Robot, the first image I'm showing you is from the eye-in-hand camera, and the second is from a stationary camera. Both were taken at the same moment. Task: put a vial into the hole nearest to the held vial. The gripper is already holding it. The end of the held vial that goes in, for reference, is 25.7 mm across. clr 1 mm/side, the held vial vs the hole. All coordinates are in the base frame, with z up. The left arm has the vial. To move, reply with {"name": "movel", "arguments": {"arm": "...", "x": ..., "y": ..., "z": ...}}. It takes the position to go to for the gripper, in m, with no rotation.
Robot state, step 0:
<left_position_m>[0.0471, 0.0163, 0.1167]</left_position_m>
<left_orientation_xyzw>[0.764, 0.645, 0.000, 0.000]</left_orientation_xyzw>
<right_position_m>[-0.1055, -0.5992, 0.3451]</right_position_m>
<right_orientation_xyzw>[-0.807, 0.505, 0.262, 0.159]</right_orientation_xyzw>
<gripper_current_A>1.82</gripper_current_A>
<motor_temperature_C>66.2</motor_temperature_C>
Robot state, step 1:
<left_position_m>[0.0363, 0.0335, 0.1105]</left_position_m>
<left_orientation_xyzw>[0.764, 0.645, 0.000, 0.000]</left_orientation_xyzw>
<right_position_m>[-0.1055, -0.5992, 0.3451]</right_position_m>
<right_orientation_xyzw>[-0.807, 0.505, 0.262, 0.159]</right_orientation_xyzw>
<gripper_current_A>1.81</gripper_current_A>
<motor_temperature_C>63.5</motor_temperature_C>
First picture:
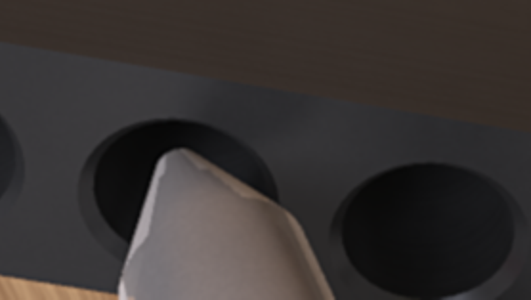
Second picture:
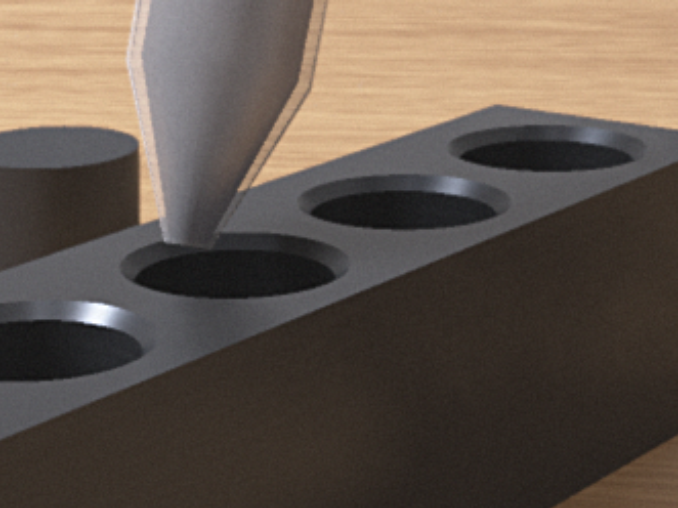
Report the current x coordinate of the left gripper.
0.0363 m
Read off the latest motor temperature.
63.5 C
